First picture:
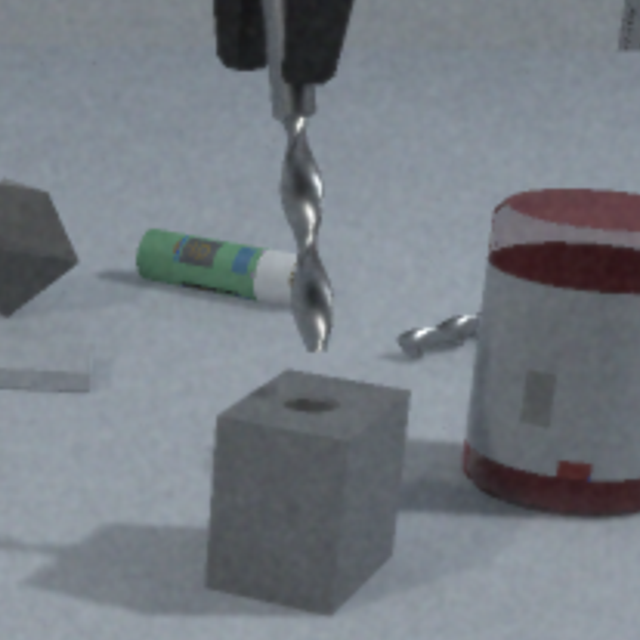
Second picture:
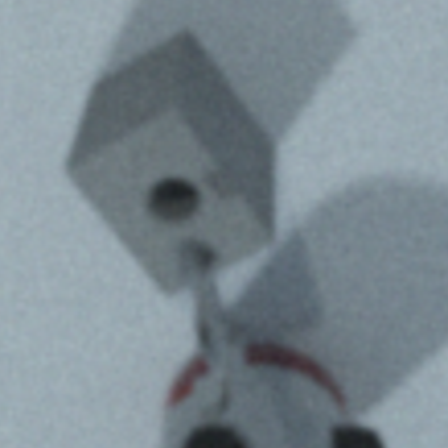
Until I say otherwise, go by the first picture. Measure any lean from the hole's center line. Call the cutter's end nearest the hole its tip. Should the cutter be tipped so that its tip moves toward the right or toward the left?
Its tip should move toward the left.
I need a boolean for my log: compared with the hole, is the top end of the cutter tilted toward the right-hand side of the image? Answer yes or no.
no
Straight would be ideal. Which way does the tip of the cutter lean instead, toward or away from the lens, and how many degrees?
Toward the lens, 11.8°
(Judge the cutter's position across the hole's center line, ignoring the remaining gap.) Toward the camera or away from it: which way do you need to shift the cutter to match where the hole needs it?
Toward
